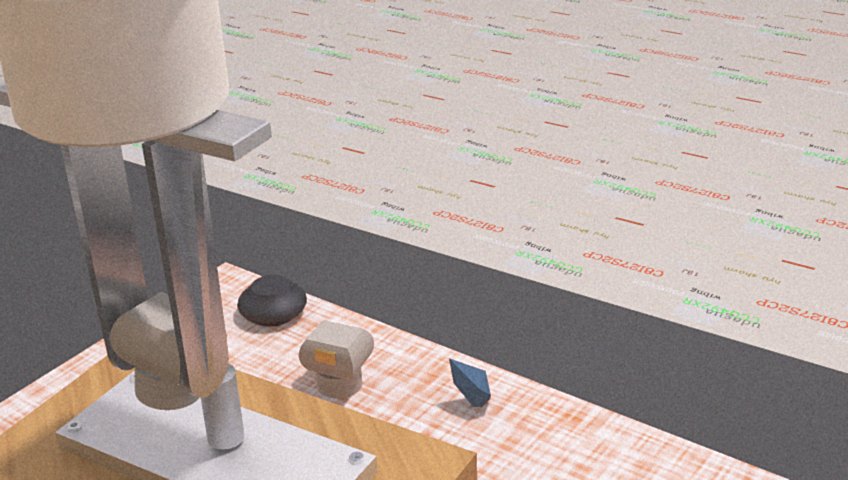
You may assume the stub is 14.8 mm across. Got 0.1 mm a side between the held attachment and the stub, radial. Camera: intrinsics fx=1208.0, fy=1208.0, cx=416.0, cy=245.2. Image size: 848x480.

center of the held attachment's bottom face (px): x=168, y=390
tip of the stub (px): x=215, y=369
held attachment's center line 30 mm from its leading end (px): x=169, y=322
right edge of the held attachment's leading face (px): x=202, y=388
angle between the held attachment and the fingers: 8°
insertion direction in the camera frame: [0.04, 0.86, 0.51]
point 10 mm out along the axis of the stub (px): x=212, y=347
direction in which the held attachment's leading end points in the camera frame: [-0.10, 0.87, 0.47]
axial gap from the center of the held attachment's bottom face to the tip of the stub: 4.2 mm
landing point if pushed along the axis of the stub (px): x=170, y=399
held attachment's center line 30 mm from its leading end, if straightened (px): x=156, y=323
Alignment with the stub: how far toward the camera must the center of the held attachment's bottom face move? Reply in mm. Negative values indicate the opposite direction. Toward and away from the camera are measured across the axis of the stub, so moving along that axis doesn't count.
-14.3
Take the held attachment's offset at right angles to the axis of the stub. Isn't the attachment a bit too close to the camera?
Yes
